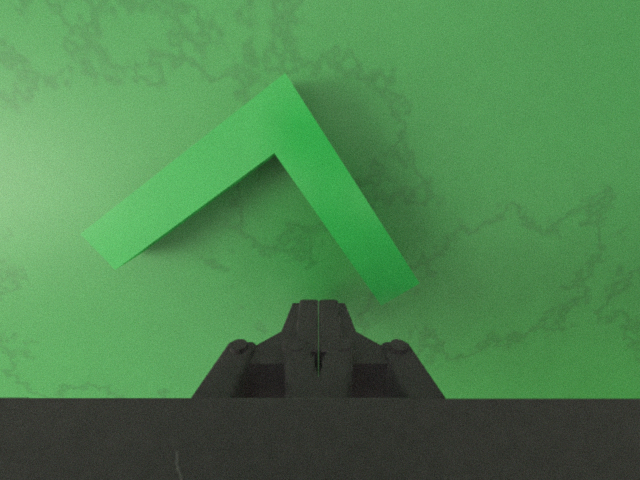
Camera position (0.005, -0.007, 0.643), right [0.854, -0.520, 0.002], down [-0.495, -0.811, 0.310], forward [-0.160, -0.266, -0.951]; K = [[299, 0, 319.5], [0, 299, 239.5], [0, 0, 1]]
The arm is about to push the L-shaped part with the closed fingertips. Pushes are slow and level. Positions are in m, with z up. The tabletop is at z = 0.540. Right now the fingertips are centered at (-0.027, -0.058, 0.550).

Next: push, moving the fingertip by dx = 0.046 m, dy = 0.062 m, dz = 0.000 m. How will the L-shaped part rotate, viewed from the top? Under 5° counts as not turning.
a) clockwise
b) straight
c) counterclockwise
c

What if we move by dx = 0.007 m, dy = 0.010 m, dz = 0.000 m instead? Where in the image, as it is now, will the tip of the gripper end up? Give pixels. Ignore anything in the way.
(321, 286)

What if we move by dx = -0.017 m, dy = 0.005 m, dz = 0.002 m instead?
(270, 332)

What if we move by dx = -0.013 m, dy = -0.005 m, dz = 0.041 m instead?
(285, 453)
